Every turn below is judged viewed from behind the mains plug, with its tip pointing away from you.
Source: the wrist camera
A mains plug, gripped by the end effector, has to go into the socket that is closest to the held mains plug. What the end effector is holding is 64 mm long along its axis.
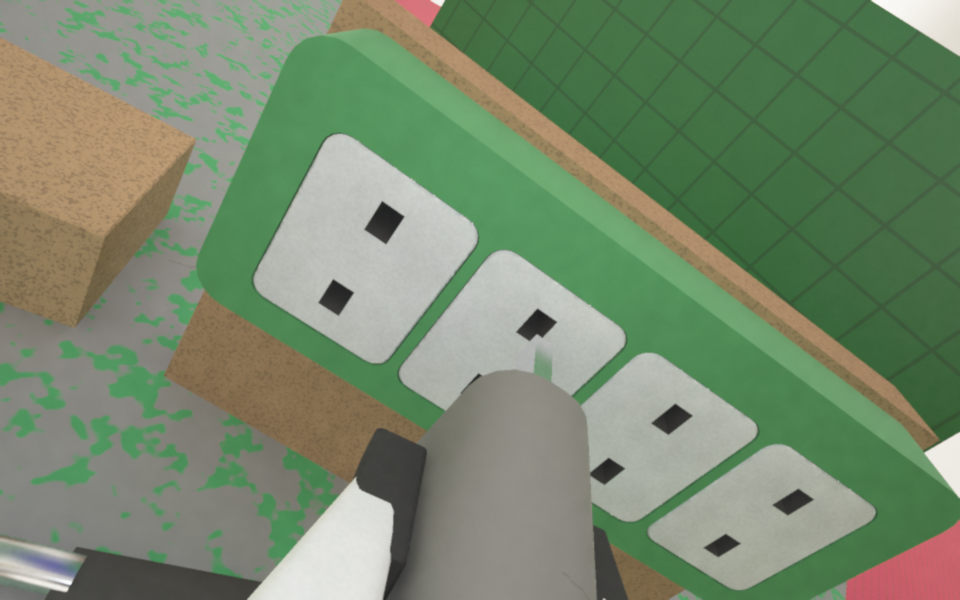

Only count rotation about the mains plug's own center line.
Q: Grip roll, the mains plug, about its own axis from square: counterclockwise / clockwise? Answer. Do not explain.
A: Clockwise
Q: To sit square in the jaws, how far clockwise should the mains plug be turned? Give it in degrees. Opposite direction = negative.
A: -8
